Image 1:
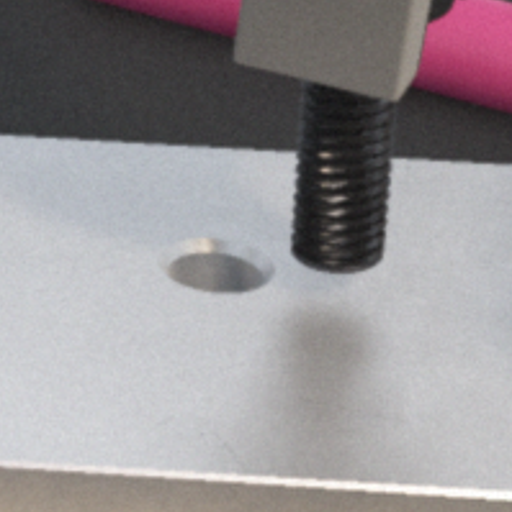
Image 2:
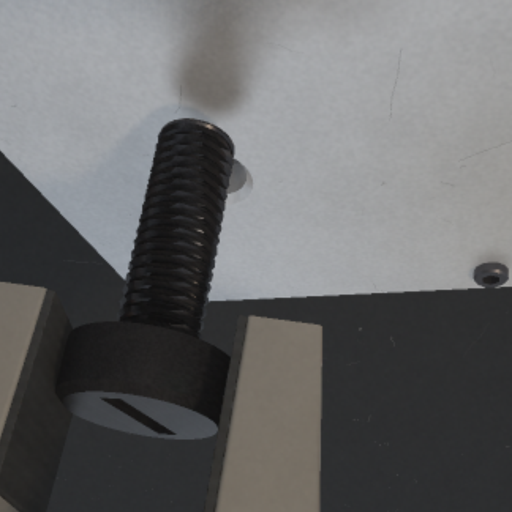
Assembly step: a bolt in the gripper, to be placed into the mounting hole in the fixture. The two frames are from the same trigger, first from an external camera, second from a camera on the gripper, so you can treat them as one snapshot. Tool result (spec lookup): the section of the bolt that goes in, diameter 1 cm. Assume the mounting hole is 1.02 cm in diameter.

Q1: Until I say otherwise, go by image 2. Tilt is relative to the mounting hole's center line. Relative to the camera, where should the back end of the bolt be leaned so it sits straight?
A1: Toward the camera
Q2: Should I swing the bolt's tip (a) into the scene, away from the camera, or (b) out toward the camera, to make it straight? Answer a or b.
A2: a
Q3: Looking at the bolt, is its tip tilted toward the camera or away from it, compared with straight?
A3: toward
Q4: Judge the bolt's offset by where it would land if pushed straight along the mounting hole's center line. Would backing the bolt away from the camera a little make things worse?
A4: No
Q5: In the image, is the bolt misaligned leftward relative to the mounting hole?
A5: Yes
